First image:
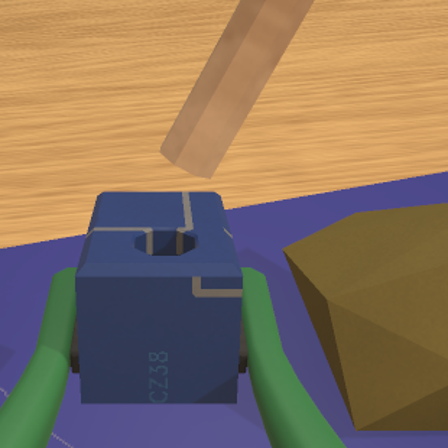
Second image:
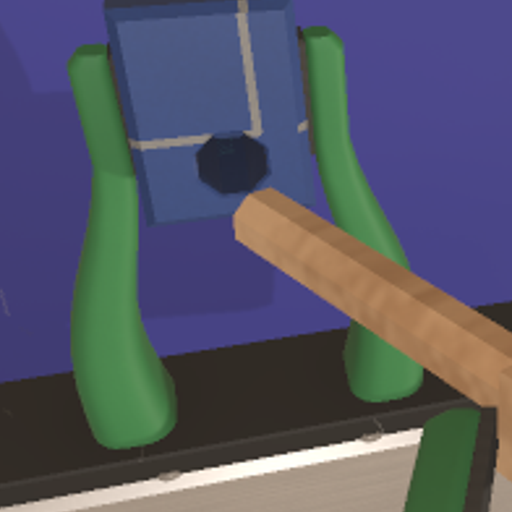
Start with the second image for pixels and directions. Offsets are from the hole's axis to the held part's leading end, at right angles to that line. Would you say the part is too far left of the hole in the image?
No
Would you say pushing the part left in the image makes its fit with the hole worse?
No
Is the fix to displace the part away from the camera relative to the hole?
No
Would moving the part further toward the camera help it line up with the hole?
Yes
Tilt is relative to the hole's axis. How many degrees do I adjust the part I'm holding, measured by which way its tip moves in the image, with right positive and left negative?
28°
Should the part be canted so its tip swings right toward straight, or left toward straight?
Right
